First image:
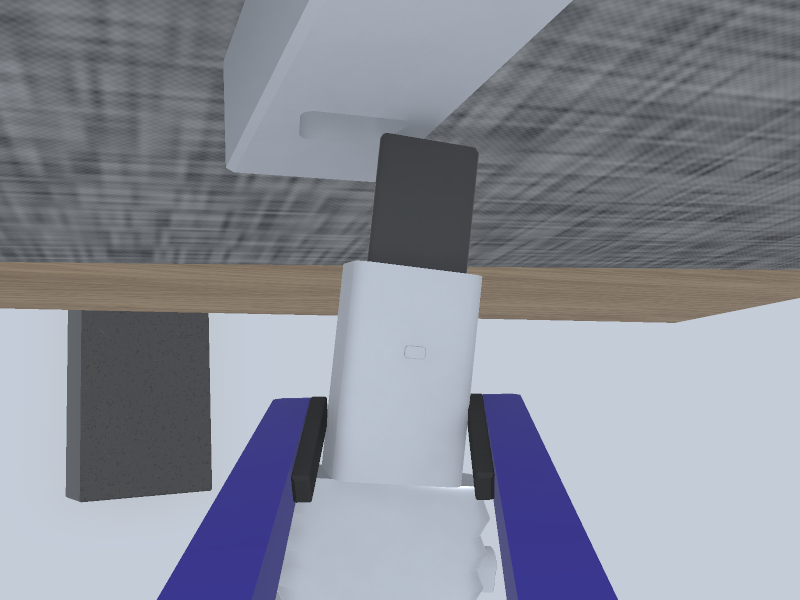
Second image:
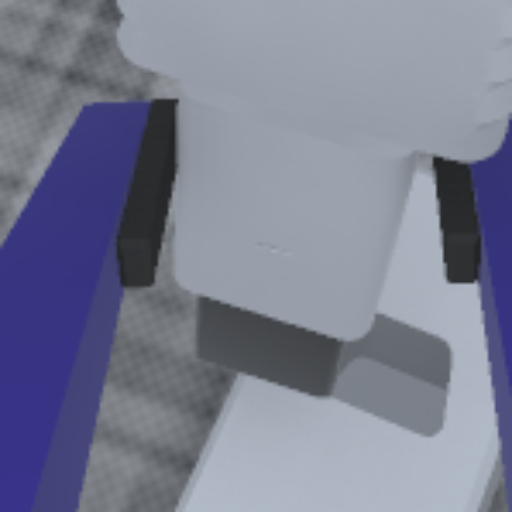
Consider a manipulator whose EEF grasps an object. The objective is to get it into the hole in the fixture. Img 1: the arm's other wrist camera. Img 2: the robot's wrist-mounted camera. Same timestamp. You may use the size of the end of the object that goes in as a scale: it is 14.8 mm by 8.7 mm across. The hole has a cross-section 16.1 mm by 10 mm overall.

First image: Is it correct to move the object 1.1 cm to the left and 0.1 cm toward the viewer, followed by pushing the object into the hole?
No. Swing the object's rear end 10° to the right and 8° toward the viewer, pivoting on its tip. Roll it 7° clockwise, as seen from its rear end. Then make that move, and push it straight in.
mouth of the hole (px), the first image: [348, 129]
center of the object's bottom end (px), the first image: [424, 146]
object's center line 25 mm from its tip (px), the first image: [406, 314]
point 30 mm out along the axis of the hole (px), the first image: [359, 331]
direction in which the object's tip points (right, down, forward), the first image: [0.10, -0.99, 0.03]
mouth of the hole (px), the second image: [381, 365]
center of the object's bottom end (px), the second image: [273, 342]
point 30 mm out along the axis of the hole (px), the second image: [366, 259]
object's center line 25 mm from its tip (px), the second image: [291, 219]
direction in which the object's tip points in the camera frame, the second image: [-0.09, 0.67, 0.74]
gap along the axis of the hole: 0.3 cm
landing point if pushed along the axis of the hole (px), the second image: [275, 350]
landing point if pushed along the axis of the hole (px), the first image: [423, 128]
